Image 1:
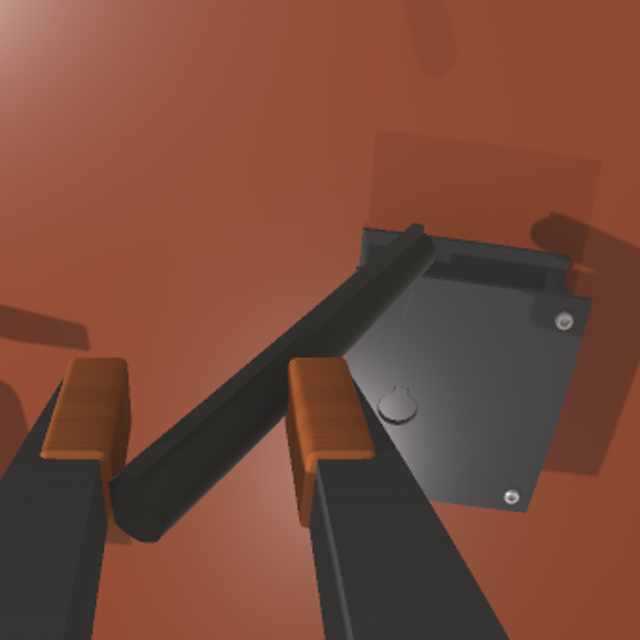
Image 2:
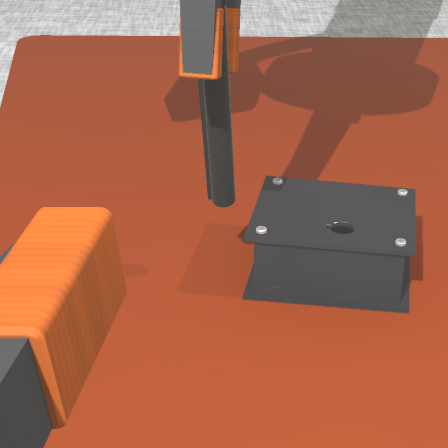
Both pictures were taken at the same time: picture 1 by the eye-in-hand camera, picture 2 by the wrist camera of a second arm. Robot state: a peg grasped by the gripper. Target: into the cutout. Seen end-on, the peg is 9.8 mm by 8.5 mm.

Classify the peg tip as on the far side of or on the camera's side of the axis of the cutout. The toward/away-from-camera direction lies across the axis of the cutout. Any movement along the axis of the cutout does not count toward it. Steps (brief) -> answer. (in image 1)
Image 1: tip at [415, 249], cutout at [397, 408]
Image 2: tip at [223, 198], cutout at [342, 227]
Let g be the gap along the axis, d the offset away from image 1's camera, and s the offset to the right in image 1
s ≈ 3.3 mm
In image 1 it looks -31.5 mm out along the axis: 0.56 g + 0.83 d - 0.01 s = -31.5
In image 2 it looks 7.6 mm out along the axis: 0.88 g + 0.04 d + 0.47 s = 7.6
Solving: g = 8.9 mm, d = -43.9 mm
Final answer: camera's side

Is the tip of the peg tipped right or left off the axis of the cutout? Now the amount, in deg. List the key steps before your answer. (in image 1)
Tip at [415, 249]
50 mm back along its center line: [294, 363]
If it were straight, that would be at [417, 385]
The difference has a component of 124.3 px left
At about 7.15 px/mm, that's 124.3 / 7.15 = 17.4 mm
Its back end leans asin(17.4 / 50) = 20° that way, so its tip points right
Final answer: 20° right
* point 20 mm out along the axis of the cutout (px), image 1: [394, 460]
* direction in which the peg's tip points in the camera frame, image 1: [0.57, -0.44, 0.69]
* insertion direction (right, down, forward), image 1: [0.25, -0.50, 0.83]
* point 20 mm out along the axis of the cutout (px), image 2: [345, 179]
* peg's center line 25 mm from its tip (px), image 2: [220, 149]
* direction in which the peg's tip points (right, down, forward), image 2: [-0.11, 0.67, 0.73]
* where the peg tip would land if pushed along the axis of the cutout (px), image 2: [223, 219]
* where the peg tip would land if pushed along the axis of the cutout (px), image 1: [415, 234]
